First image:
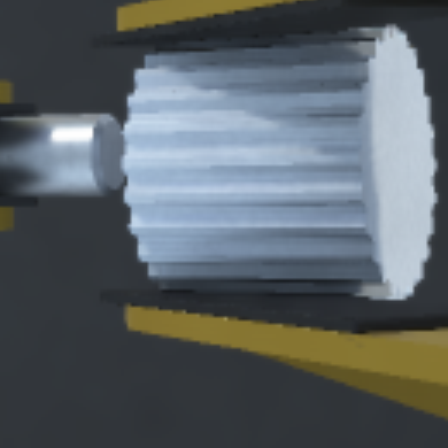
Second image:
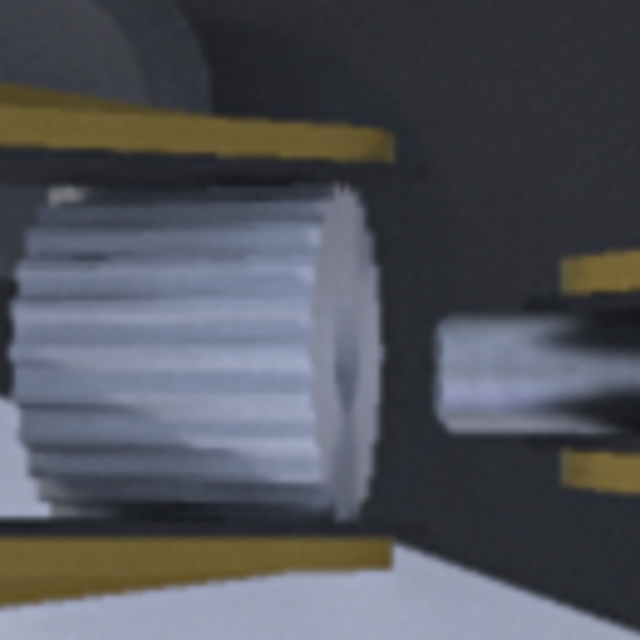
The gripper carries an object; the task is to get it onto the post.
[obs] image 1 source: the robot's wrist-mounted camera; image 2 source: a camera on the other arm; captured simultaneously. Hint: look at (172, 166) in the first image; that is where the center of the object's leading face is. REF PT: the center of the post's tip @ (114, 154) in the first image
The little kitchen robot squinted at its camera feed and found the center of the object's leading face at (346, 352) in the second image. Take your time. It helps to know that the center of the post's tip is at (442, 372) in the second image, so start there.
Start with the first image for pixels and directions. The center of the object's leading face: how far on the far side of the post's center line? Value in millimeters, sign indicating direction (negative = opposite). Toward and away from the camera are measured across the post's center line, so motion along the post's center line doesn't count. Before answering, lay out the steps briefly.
The first image: leading end at (172, 166), post at (114, 154)
The second image: leading end at (346, 352), post at (442, 372)
Let g be the gap along the axis, d the offset away from the first image's camera, and s the offset downward in the first image
s ≈ 1.3 mm
In the first image it looks 5.4 mm out along the axis: 0.92 g + 0.39 d = 5.4
In the second image it looks 6.6 mm out along the axis: 0.99 g - 0.17 d - 0.01 s = 6.6
Solving: g = 6.4 mm, d = -1.4 mm
=> -1.4

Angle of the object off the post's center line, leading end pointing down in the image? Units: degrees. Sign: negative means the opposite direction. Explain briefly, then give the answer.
Leading end at (172, 166)
20 mm back along its center line: (389, 162)
If it were straight, that would be at (389, 162)
The difference has a component of 0.0 px down in the image
At about 11.18 px/mm, that's 0.0 / 11.18 = 0.0 mm
Its tail end leans asin(0.0 / 20) = 0° that way
=> 0

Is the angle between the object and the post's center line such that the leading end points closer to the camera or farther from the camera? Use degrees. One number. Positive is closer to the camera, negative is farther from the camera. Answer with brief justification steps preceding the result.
If it were straight, the object would be seen about 69° from end-on
It's seen about 69° from end-on
Its tail end leans 69 - 69 = 0°
=> 0
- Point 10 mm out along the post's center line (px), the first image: (213, 152)
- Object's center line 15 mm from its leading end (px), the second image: (141, 353)
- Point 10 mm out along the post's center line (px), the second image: (301, 372)
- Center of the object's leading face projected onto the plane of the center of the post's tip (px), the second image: (439, 352)
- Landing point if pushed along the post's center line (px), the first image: (109, 168)

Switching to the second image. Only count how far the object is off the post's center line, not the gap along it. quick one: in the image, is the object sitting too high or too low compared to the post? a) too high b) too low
a
